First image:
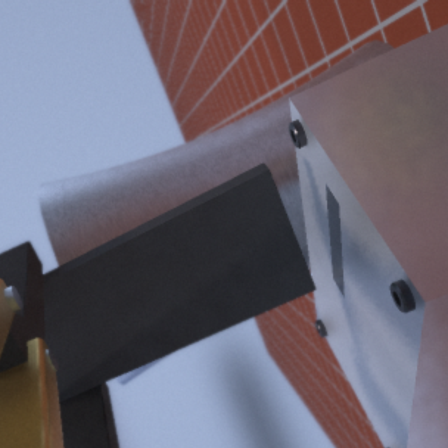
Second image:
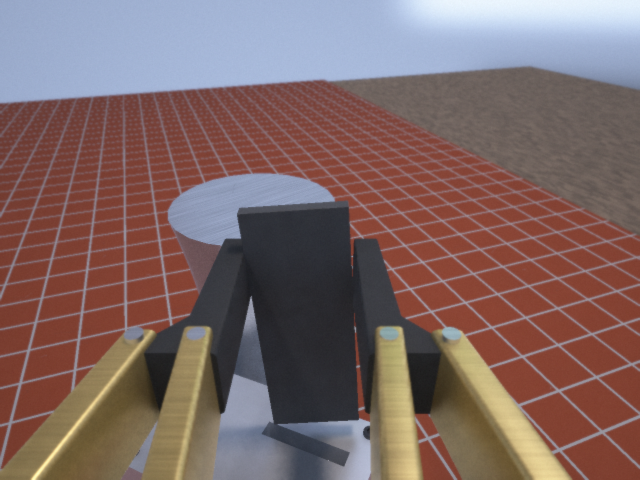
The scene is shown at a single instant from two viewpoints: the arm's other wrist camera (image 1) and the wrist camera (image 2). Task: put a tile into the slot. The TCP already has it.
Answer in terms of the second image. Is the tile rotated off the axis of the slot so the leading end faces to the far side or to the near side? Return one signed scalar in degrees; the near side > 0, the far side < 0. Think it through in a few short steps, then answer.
If it were straight, the tile would be seen about 38° from end-on
It's seen about 40° from end-on
Its back end leans 40 - 38 = 2° to the far side, so its leading end points to the near side
Answer: 2
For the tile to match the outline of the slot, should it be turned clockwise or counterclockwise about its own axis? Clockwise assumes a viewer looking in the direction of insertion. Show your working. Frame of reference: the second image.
Across its leading end, its midline runs from (274, 419) to (358, 415)
Matched to the slot, that would run from (279, 406) to (356, 430)
So it's rolled about 23° counterclockwise
Answer: clockwise
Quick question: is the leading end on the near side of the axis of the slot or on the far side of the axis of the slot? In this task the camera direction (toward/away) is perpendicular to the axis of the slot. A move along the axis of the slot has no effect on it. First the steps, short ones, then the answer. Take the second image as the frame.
The second image: leading end at (316, 417), slot at (304, 443)
The first image: leading end at (291, 228), slot at (335, 245)
Let g be the gap along the axis, d the offset away from the second image's camera, and s the offset to the right in the second image
s ≈ 5.0 mm
In the second image it looks 9.3 mm out along the axis: 0.58 g + 0.81 d - 0.02 s = 9.3
In the first image it looks 7.4 mm out along the axis: 0.98 g + 0.18 d - 0.1 s = 7.4
Solving: g = 6.8 mm, d = 6.7 mm
Answer: far side
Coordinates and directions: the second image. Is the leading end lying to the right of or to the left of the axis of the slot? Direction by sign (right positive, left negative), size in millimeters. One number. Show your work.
Leading end at (316, 417), slot at (304, 443)
Gap along the axis ≈ 6.9 mm
Pushed straight in, it lands at (316, 428)
Its miss has a component of 11.9 px right
Scale that way ≈ 2.4 px/mm
Offset = 11.9 / 2.4 = 5.0 mm
Answer: 5.0
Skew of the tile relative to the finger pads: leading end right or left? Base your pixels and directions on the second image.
right
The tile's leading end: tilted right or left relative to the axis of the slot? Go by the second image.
right
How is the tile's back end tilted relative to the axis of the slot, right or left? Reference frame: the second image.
left
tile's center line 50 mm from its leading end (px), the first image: (103, 317)
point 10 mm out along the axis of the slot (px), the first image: (292, 262)
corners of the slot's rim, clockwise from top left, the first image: (325, 182), (339, 204), (344, 298), (333, 278)
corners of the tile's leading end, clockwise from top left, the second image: (275, 415), (358, 411), (359, 420), (274, 424)
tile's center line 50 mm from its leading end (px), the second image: (305, 322)
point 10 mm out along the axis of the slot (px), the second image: (304, 427)
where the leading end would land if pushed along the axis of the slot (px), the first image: (320, 216)
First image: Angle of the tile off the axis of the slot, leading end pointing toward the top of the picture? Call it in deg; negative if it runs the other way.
3
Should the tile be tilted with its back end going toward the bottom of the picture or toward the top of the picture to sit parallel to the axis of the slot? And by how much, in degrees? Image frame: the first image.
up, 3 degrees
